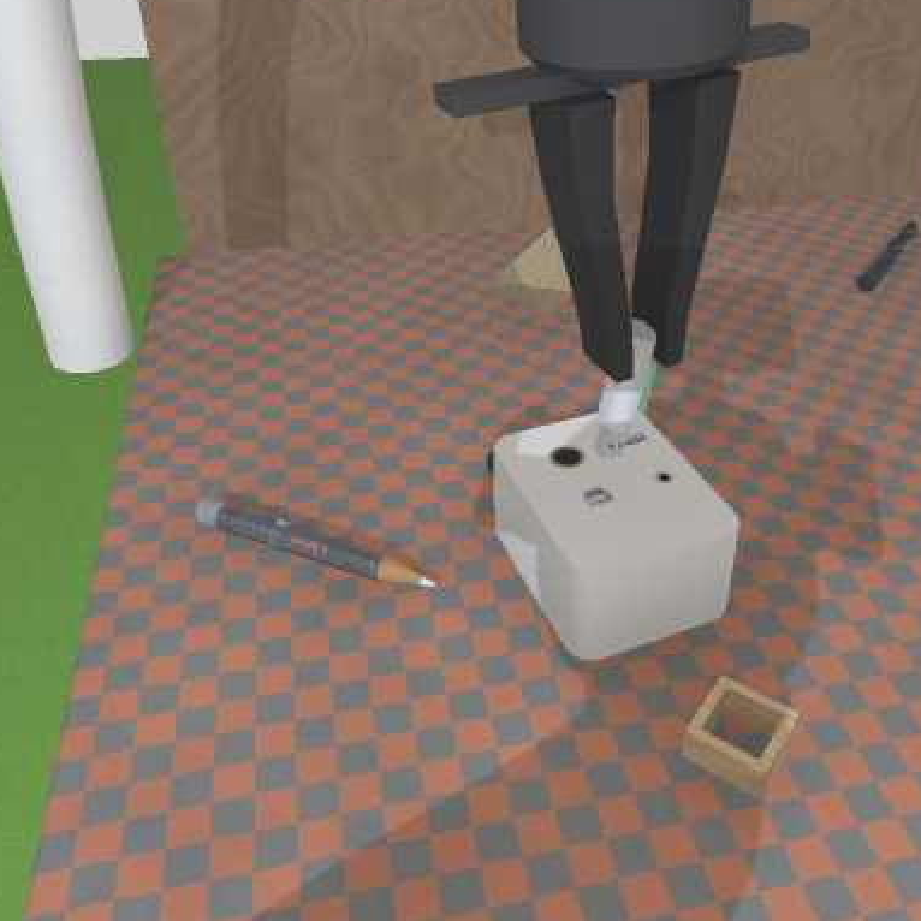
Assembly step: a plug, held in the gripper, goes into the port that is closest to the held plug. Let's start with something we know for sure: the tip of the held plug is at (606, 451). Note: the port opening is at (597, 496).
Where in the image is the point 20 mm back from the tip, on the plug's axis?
(619, 403)
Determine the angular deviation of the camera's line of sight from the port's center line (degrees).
51°
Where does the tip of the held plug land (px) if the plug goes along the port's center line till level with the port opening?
(604, 494)
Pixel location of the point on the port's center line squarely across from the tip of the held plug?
(599, 453)
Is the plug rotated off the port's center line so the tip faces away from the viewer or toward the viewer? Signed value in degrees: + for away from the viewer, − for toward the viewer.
0
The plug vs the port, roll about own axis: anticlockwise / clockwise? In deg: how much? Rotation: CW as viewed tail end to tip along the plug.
Unclear from this view: somewhere between 28° clockwise and 10° anticlockwise. I'd look again from closer, or from another side.
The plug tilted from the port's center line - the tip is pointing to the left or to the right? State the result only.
left
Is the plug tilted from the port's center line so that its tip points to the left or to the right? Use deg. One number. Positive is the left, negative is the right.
9
